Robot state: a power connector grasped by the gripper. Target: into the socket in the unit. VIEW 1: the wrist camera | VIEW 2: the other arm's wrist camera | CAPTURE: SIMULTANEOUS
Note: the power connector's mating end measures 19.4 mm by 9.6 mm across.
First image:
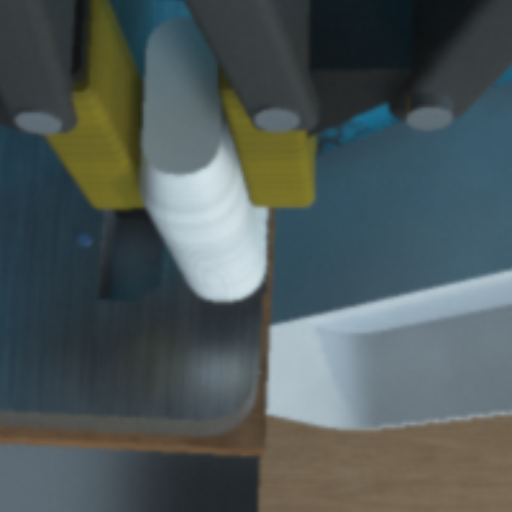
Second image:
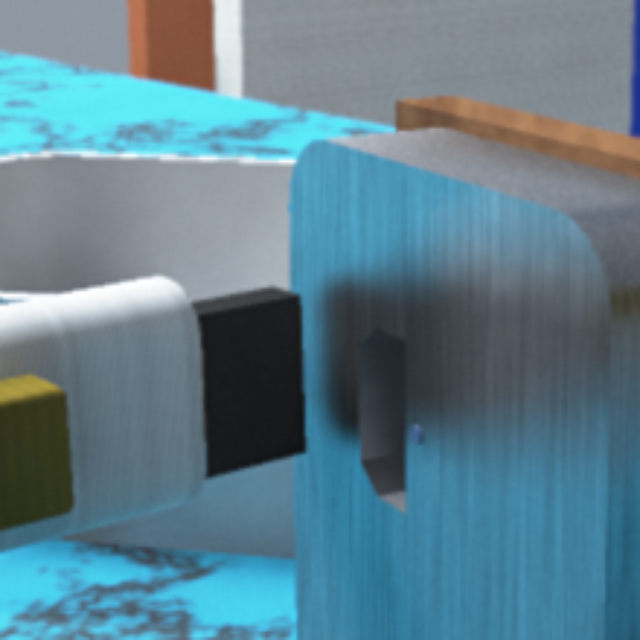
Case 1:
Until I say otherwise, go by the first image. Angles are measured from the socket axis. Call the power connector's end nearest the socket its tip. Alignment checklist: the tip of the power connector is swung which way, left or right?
right
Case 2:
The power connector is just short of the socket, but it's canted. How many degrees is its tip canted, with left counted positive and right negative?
-7°
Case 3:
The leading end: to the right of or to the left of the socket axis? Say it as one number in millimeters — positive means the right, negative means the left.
17
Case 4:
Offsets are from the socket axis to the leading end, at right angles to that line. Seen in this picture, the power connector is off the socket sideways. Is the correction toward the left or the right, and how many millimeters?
Toward the left, 17 mm
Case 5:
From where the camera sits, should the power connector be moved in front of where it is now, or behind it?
behind
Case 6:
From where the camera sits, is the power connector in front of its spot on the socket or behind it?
in front
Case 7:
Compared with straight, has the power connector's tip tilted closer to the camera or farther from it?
Closer to the camera.
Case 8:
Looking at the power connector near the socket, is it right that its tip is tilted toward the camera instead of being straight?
Yes
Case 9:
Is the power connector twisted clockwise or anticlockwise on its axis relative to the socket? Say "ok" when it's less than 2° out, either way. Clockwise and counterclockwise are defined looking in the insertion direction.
ok
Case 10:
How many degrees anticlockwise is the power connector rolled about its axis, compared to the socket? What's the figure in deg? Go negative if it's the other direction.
1
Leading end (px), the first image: (239, 253)
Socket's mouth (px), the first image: (132, 243)
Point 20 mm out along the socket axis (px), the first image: (118, 194)
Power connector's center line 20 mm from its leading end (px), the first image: (221, 203)
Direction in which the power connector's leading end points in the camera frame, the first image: [0.06, 0.15, 0.99]
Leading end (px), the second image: (282, 365)
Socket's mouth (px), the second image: (382, 415)
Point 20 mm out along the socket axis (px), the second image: (220, 446)
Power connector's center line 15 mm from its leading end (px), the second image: (174, 390)
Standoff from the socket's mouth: 3 mm
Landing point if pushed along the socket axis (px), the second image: (307, 361)
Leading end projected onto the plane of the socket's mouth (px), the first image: (239, 260)
